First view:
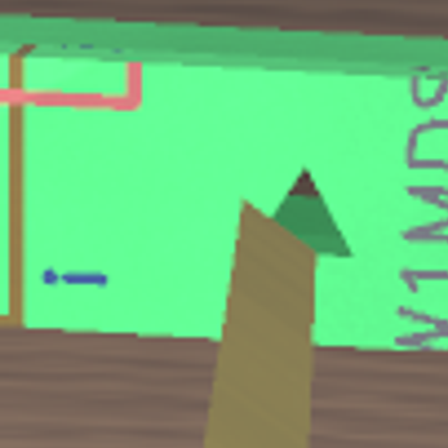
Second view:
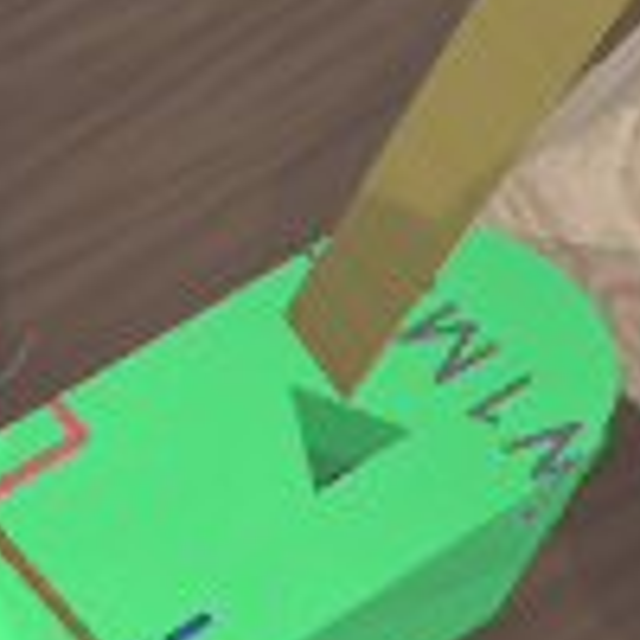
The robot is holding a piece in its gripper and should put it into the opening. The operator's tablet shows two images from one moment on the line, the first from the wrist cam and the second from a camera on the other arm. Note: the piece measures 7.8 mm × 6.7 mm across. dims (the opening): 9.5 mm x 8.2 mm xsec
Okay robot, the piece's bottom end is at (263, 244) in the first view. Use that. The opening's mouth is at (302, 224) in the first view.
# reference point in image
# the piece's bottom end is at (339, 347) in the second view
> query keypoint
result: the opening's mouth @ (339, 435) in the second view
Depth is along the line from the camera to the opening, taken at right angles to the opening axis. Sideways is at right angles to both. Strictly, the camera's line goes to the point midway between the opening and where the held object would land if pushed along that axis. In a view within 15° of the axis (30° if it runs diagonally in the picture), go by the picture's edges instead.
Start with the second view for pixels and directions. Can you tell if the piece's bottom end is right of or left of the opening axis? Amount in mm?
left, 2 mm
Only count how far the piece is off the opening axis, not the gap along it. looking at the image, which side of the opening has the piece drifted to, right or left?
left
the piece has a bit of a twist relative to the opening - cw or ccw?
ccw
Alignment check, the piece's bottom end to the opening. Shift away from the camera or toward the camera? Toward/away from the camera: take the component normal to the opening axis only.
away
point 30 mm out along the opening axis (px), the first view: (276, 334)
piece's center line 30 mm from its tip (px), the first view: (243, 411)
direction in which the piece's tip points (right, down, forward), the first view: [0.01, -0.35, 0.94]
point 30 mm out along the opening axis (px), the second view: (461, 170)
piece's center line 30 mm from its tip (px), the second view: (523, 72)
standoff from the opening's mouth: 11 mm
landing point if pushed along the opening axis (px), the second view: (299, 439)
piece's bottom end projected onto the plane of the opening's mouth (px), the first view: (274, 208)
